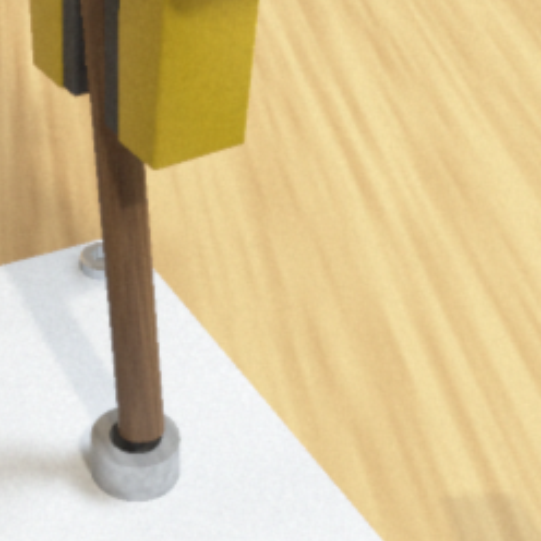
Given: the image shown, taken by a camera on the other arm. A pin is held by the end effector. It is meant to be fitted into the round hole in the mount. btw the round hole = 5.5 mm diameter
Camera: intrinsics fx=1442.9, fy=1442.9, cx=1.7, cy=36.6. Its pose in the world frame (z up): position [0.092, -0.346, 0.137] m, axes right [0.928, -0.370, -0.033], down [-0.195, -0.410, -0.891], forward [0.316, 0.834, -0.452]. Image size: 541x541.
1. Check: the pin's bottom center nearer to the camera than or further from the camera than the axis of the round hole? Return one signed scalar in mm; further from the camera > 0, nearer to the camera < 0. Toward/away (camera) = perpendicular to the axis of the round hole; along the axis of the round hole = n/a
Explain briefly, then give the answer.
Bottom at (141, 428), round hole at (135, 435)
Gap along the axis ≈ 0.6 mm
Pushed straight in, it lands at (141, 432)
Its miss has a component of 3.0 px further from the camera
Scale that way ≈ 6.66 px/mm
Offset = 3.0 / 6.66 = 0.5 mm
So: 0.5
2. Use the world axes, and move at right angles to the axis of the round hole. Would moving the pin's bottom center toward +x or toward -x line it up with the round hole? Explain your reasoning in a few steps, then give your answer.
Move to the right ≈ -0.7 mm, along [0.89, -0.46, 0.00]
Move further from the camera ≈ -0.4 mm, along [0.46, 0.89, 0.00]
x: -0.7 × 0.89 + -0.4 × 0.46 = -0.8 mm
So: -x
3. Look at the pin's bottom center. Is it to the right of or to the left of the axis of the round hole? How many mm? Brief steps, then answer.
Bottom at (141, 428), round hole at (135, 435)
Gap along the axis ≈ 0.6 mm
Pushed straight in, it lands at (141, 432)
Its miss has a component of 6.3 px to the right
Scale that way ≈ 9.59 px/mm
Offset = 6.3 / 9.59 = 0.7 mm
So: Right, 0.7 mm
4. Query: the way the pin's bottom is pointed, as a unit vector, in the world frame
[0.01, -0.17, -0.99]
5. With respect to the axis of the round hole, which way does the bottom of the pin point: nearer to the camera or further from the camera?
Nearer
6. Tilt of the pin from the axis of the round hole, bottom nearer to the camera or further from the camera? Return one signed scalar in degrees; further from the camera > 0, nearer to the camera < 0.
-8
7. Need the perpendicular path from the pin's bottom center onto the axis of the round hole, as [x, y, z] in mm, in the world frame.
[-0.8, -0.1, 0.0]
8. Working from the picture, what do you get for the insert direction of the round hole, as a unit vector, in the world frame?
[0.00, 0.00, -1.00]
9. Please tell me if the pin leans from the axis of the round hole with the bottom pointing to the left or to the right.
Right
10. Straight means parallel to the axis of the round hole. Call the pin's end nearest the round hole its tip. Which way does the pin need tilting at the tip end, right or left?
Left
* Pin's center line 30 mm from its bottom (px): (120, 165)
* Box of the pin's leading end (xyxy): [118, 415, 165, 442]
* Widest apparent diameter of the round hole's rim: 53 px
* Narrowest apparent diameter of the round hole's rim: 37 px
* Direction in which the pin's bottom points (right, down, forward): [0.10, 0.95, 0.31]
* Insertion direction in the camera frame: [0.03, 0.89, 0.45]
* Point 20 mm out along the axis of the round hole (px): (137, 279)
